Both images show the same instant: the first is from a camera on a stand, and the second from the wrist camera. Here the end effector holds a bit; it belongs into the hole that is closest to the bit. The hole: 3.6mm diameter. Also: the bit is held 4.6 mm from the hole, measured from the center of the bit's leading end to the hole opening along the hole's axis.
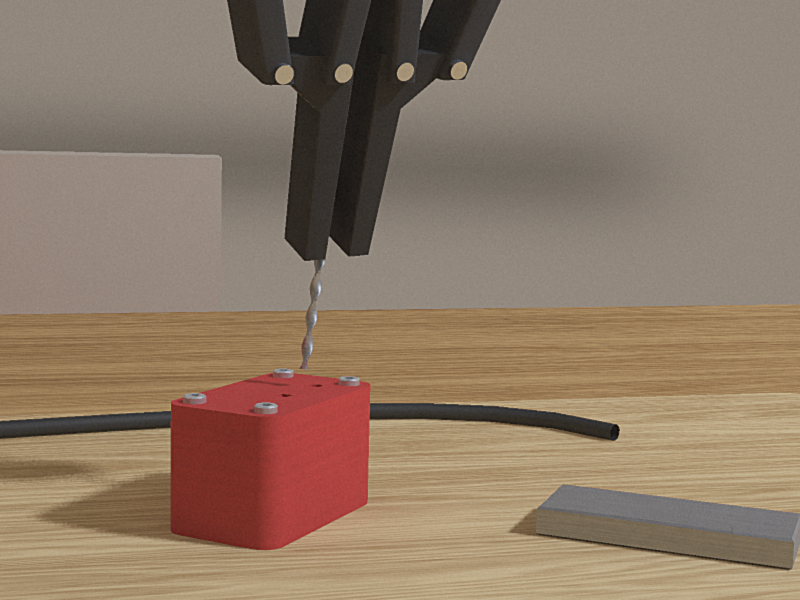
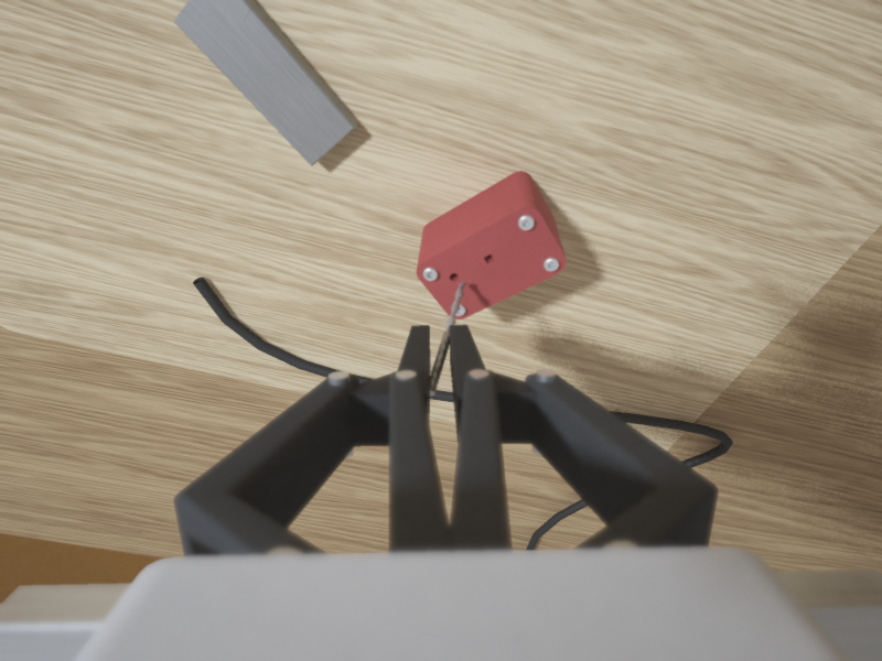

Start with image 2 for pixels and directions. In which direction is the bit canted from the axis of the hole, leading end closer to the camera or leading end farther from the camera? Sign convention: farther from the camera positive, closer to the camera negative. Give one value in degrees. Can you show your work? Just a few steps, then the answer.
Leading end at (463, 283)
50 mm back along its center line: (433, 383)
If it were straight, that would be at (460, 379)
The difference has a component of 6.9 px farther from the camera
At about 2.35 px/mm, that's 6.9 / 2.35 = 2.9 mm
Its back end leans asin(2.9 / 50) = 3° that way, so its leading end points closer to the camera
=> -3
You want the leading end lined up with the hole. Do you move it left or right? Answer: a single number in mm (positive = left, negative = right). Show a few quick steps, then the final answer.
Leading end at (463, 283), hole at (454, 277)
Gap along the axis ≈ 4.6 mm
Pushed straight in, it lands at (463, 276)
Its miss has a component of 9.2 px right
Scale that way ≈ 2.62 px/mm
Offset = 9.2 / 2.62 = 3.5 mm
=> 3.5
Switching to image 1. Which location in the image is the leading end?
(304, 369)
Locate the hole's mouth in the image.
(315, 385)
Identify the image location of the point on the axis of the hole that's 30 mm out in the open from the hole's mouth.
(317, 269)
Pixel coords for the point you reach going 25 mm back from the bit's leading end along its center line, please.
(317, 272)
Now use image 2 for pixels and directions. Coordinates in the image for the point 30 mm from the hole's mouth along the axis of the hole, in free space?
(451, 327)
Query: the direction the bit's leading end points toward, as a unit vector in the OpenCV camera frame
[0.21, -0.67, 0.71]
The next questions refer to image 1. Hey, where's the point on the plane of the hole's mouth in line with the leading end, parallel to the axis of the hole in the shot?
(303, 386)
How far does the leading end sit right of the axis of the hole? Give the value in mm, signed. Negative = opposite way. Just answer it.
-3.0
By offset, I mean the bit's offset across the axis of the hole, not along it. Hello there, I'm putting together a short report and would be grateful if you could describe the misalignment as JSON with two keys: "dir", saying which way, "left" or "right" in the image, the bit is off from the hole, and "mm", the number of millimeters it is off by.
{"dir": "left", "mm": 3.0}
